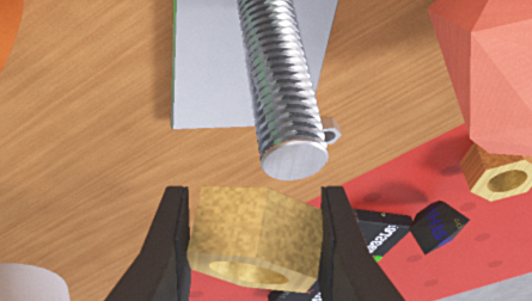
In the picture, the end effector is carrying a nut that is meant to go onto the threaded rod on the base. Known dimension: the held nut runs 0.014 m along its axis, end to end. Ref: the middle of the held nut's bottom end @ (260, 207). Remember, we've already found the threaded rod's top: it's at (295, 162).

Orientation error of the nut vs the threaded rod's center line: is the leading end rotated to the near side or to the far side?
Near side
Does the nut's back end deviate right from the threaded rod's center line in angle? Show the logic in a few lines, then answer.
Leading end at (260, 207)
10 mm back along its center line: (252, 255)
If it were straight, that would be at (266, 251)
The difference has a component of 15.4 px left
At about 4.91 px/mm, that's 15.4 / 4.91 = 3.1 mm
Its back end leans asin(3.1 / 10) = 18° that way, so its leading end points right
Answer: No
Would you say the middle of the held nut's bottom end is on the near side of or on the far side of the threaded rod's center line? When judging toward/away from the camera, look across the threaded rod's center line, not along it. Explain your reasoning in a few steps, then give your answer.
Leading end at (260, 207), threaded rod at (295, 162)
Gap along the axis ≈ 11.0 mm
Pushed straight on, it lands at (254, 163)
Its miss has a component of 5.2 px to the near side
Scale that way ≈ 2.47 px/mm
Offset = 5.2 / 2.47 = 2.1 mm
Answer: Near side
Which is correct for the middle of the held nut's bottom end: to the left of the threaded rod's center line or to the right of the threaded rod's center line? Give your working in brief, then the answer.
Leading end at (260, 207), threaded rod at (295, 162)
Gap along the axis ≈ 11.0 mm
Pushed straight on, it lands at (254, 163)
Its miss has a component of 40.2 px left
Scale that way ≈ 4.45 px/mm
Offset = 40.2 / 4.45 = 9.0 mm
Answer: Left
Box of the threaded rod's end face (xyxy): [263, 143, 326, 180]
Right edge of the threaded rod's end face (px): (326, 157)
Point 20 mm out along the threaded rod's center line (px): (310, 244)
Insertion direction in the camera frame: [-0.12, -0.70, 0.70]
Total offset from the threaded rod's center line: 9.3 mm
